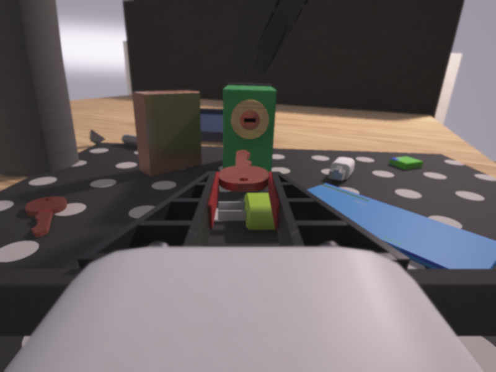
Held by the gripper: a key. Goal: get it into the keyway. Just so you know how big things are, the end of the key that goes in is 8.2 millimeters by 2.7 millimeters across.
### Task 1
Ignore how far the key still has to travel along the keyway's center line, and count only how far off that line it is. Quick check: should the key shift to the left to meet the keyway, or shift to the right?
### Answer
It should shift to the right.
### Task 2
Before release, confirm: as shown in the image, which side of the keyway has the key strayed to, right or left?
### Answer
Left
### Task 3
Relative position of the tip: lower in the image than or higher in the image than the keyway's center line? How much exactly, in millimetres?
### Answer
Lower, 10.5 mm
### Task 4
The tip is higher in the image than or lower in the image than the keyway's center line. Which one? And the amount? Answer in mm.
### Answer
Lower, 10.5 mm
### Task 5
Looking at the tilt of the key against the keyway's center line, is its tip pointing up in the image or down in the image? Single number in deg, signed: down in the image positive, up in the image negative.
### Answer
-2
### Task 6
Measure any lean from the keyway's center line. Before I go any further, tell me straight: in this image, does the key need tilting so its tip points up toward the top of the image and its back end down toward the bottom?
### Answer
No
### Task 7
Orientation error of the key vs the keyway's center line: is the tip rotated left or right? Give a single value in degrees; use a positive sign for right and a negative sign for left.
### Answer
0
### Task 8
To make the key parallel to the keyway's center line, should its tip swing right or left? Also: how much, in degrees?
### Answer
0°
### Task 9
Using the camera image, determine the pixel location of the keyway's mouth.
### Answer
[249, 120]
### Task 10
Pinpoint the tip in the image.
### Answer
[243, 152]
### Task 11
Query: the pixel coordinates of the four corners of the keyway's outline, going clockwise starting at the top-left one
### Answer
[243, 117], [255, 118], [255, 122], [243, 122]
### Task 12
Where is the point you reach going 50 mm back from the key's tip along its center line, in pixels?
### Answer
[243, 186]
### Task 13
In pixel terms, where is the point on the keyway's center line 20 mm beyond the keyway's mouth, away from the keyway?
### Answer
[250, 125]
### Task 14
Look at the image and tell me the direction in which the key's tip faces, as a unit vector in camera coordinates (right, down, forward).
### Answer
[0.00, -0.40, 0.92]
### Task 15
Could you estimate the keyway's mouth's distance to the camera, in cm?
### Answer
22.2 cm
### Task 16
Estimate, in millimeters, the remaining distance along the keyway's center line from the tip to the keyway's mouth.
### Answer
Hard to tell when looking along the axis: roughly 32 to 56 mm. A look from the side would settle it.
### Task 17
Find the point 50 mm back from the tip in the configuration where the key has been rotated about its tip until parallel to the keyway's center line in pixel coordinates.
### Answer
[242, 182]
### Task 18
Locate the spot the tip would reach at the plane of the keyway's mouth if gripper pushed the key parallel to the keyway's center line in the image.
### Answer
[244, 134]
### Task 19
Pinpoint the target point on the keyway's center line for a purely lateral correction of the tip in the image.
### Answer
[250, 134]
